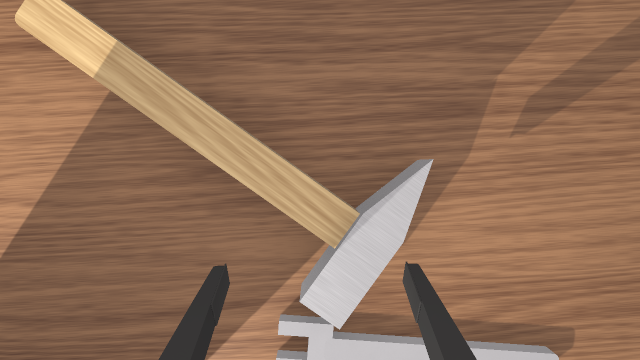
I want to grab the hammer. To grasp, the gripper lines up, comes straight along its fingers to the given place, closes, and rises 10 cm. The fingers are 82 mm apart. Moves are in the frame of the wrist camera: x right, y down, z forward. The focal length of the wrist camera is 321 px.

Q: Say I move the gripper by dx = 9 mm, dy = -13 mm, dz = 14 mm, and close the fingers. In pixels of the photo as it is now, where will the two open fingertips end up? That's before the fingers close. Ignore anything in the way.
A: [253, 241] and [414, 239]

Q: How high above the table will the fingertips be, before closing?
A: 28 mm

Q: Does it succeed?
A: No

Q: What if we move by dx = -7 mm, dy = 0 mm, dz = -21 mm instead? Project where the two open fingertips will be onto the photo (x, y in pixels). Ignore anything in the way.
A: [196, 288] and [399, 286]

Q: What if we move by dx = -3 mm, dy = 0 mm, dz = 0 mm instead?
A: [222, 273] and [398, 271]

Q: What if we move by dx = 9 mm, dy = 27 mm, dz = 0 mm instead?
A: [248, 331] and [423, 328]

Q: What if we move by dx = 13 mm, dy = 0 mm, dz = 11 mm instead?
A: [260, 267] and [423, 265]

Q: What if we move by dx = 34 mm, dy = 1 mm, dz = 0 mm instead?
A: [301, 275] and [476, 273]
